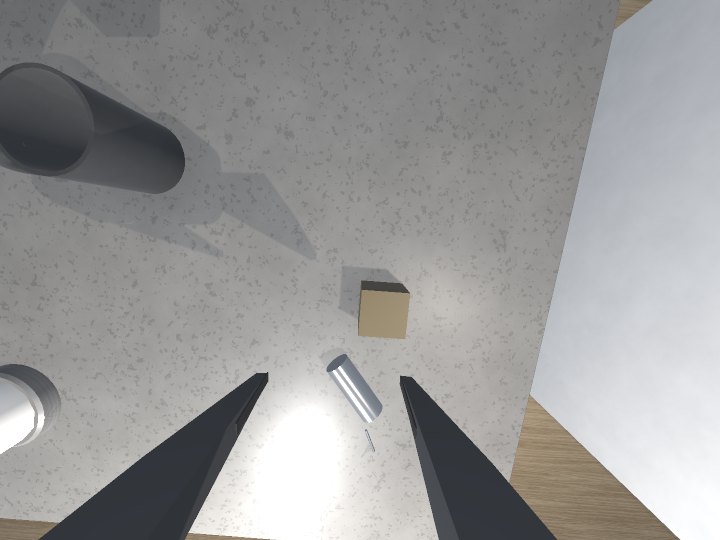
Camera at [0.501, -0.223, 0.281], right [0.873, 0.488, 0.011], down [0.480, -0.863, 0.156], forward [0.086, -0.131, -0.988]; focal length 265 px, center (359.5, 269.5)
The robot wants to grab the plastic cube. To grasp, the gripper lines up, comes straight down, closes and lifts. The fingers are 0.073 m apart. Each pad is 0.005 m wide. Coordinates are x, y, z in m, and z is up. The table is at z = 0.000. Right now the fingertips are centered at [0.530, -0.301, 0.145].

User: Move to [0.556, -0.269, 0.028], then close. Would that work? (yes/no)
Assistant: yes

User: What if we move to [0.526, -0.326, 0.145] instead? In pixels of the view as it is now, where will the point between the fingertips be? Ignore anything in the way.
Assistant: [307, 410]

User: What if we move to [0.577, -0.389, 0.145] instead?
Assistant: [332, 528]
